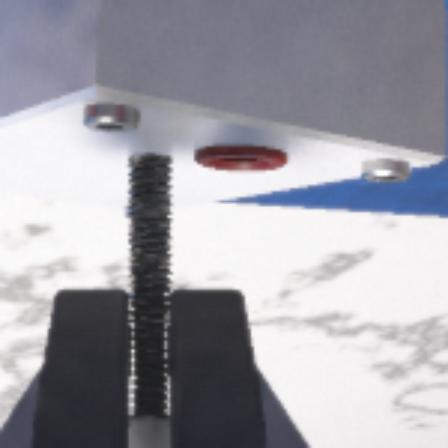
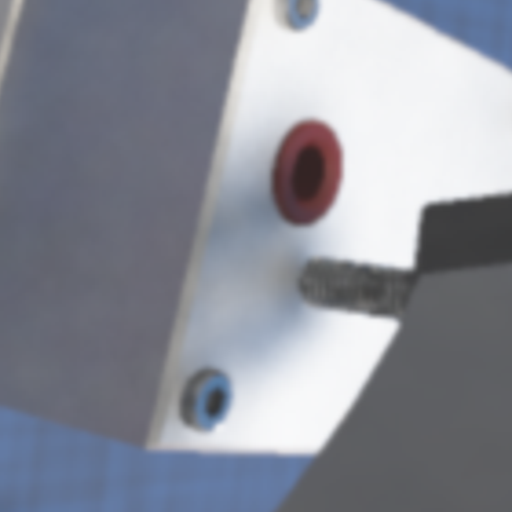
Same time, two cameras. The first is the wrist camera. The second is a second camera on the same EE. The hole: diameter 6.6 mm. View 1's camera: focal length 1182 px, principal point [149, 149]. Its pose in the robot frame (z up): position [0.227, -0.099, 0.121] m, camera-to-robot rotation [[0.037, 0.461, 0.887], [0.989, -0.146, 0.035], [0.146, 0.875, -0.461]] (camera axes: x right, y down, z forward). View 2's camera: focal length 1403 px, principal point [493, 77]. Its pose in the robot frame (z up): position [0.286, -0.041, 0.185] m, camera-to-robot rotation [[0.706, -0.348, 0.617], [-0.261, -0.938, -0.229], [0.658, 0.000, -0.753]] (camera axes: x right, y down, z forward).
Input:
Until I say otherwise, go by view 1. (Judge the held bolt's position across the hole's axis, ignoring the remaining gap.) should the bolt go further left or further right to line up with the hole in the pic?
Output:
further right

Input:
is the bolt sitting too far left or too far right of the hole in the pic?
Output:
too far left

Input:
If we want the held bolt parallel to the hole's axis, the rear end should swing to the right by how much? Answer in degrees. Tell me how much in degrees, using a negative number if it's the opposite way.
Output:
-3

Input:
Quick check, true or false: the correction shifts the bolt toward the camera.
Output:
False

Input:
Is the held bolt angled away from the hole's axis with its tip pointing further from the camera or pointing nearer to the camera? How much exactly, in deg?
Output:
0°
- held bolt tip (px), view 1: [150, 156]
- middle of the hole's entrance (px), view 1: [240, 163]
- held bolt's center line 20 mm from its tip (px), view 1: [150, 314]
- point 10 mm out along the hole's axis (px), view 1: [238, 239]
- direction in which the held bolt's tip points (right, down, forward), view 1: [0.00, -0.98, 0.19]
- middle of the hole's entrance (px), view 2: [314, 173]
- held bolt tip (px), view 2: [313, 281]
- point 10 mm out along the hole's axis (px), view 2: [388, 184]
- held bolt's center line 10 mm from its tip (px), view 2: [385, 292]
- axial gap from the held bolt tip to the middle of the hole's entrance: 0.3 mm
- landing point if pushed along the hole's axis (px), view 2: [311, 280]
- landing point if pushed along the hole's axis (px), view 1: [150, 154]

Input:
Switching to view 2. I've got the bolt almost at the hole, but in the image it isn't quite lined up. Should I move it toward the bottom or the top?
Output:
top

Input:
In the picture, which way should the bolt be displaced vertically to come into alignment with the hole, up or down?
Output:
Up
